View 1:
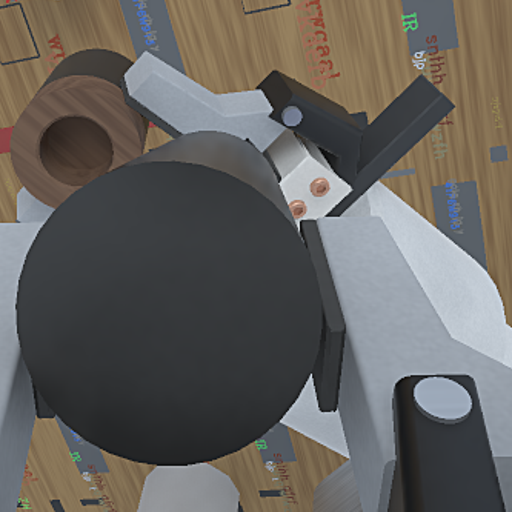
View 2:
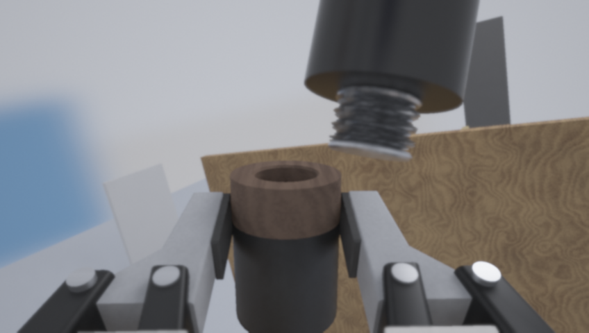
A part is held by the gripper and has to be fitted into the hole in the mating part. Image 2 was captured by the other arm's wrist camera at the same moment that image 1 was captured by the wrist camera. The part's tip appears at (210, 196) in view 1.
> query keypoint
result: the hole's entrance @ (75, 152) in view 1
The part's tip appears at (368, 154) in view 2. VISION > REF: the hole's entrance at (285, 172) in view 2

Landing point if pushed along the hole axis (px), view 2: (365, 207)
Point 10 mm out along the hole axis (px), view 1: (68, 169)
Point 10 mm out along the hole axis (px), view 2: (285, 135)
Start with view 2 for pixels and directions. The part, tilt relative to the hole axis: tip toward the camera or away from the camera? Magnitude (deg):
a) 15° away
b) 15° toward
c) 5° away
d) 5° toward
b
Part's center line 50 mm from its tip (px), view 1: (197, 232)
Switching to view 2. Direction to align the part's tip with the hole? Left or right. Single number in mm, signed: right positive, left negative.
-17.8
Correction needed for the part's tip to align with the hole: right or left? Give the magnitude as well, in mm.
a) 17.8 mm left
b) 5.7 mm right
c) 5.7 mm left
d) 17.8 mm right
a
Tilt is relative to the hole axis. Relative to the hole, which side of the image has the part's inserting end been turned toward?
Left
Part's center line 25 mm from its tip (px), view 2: (392, 22)
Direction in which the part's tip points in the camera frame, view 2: [-0.18, 0.98, -0.01]
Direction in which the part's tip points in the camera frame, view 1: [0.05, -0.04, 1.00]
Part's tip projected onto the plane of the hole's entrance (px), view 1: (209, 178)
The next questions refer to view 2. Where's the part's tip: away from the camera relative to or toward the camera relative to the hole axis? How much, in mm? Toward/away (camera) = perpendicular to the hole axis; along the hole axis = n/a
Toward, 24.4 mm
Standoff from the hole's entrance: 10.3 mm
